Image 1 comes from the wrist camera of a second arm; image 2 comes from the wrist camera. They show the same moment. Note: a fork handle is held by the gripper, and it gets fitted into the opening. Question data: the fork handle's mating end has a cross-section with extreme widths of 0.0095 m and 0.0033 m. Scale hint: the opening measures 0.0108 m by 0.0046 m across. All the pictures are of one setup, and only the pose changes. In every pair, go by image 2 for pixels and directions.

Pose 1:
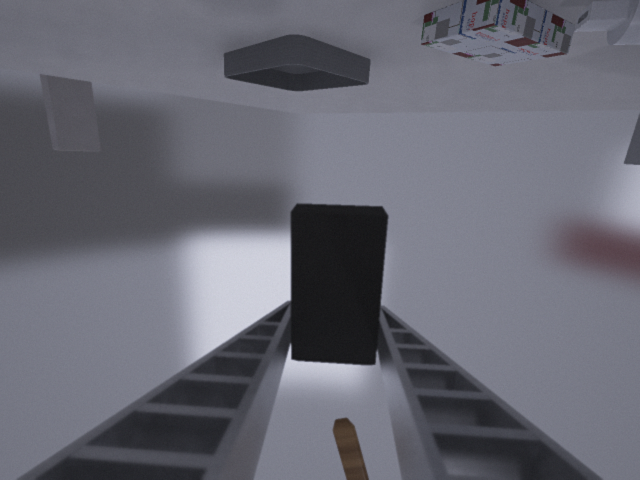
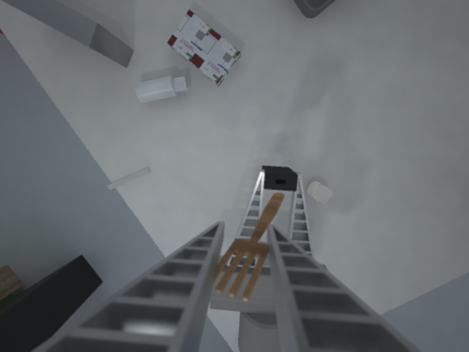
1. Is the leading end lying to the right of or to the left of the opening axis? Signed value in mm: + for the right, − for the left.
-4.2
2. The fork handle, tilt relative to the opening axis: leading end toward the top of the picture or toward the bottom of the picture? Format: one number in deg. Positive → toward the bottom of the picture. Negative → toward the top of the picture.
-4
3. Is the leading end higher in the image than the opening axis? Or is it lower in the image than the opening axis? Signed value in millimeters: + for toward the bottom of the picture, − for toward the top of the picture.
4.8
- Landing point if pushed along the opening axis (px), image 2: (276, 186)

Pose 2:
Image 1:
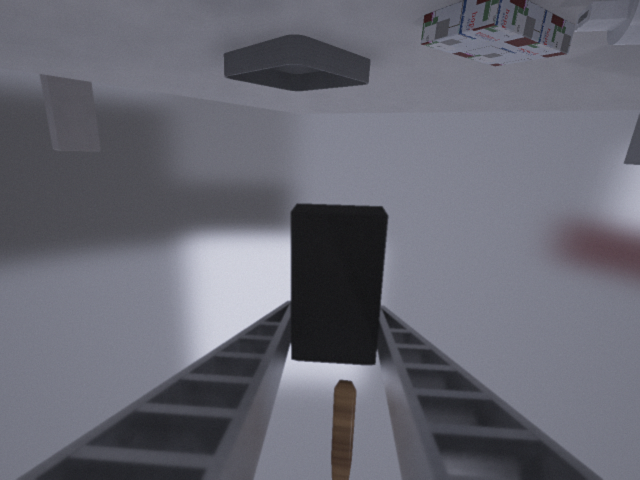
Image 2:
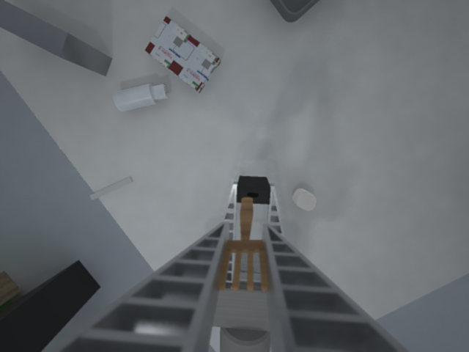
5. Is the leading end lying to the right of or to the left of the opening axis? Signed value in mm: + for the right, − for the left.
-5.1
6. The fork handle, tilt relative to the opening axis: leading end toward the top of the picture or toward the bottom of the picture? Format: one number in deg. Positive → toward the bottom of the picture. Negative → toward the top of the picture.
0
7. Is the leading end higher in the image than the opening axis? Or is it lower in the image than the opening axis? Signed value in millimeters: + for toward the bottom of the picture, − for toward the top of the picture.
-0.6
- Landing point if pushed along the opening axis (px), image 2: (247, 194)

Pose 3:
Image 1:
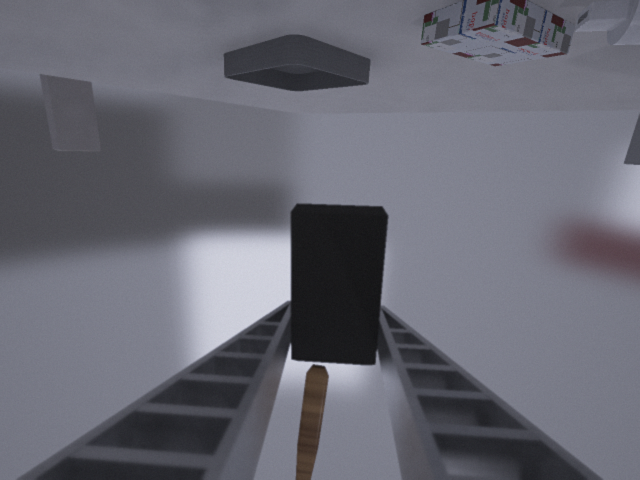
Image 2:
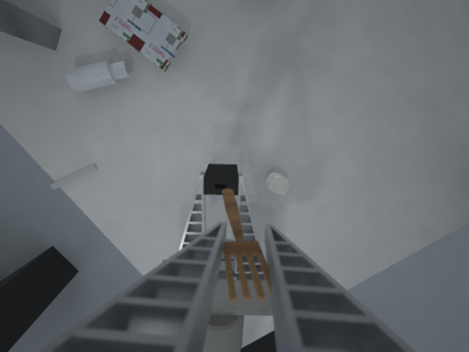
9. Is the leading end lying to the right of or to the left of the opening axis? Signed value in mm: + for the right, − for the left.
6.2
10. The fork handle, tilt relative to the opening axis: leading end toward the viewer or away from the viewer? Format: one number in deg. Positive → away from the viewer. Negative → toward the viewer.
0
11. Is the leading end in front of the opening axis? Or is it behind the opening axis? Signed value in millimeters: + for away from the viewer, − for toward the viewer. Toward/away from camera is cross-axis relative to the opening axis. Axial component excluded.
0.5
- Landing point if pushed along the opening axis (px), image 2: (227, 187)
